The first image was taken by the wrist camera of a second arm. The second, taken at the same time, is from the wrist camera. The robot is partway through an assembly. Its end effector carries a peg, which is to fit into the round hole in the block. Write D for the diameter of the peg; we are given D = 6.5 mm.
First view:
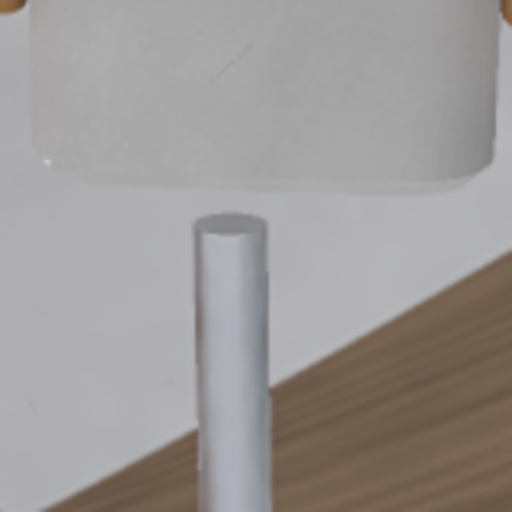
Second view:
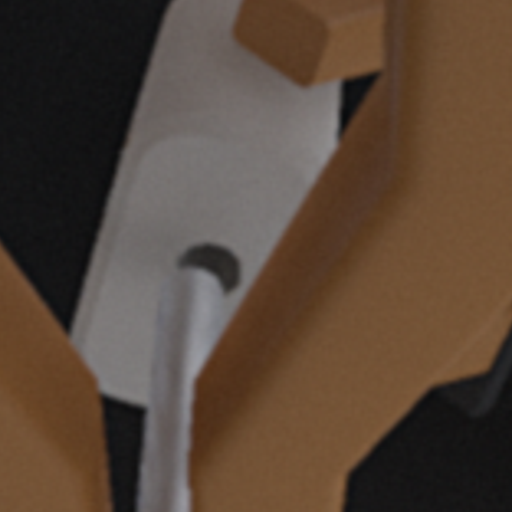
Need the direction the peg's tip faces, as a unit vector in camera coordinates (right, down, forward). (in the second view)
[0.02, -0.74, 0.67]
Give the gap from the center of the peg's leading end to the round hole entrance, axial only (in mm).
6.6
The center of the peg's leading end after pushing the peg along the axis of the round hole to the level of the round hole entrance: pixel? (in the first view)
(230, 152)
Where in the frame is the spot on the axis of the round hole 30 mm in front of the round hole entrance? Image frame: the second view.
(177, 448)
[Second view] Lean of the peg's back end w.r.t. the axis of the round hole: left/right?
Right
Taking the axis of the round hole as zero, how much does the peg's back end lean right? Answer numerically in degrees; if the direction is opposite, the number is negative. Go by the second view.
4
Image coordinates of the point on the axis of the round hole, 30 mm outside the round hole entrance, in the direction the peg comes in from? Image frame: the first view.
(242, 466)
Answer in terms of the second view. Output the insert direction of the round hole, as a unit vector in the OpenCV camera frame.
[0.08, -0.71, 0.70]
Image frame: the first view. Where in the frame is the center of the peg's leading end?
(230, 223)
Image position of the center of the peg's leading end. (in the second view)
(191, 293)
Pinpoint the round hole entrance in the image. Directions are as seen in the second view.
(208, 272)
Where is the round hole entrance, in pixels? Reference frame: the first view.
(241, 158)
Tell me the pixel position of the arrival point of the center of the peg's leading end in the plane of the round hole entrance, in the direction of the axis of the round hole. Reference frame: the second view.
(197, 259)
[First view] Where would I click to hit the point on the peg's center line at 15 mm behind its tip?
(233, 382)
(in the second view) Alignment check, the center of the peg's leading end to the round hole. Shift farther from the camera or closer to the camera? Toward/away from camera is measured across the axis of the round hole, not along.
Farther
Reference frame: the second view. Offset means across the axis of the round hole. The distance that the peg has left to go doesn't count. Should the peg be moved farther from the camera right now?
Yes
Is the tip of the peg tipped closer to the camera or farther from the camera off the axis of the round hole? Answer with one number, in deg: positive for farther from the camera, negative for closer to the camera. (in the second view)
-2
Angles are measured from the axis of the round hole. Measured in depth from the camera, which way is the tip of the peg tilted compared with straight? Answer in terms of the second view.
Toward the camera
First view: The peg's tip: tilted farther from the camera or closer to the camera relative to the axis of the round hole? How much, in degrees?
4° farther
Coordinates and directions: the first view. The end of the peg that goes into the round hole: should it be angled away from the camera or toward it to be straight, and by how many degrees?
Toward the camera, 4°
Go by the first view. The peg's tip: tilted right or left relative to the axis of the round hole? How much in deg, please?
1° left
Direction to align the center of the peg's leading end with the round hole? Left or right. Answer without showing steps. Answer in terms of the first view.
Right
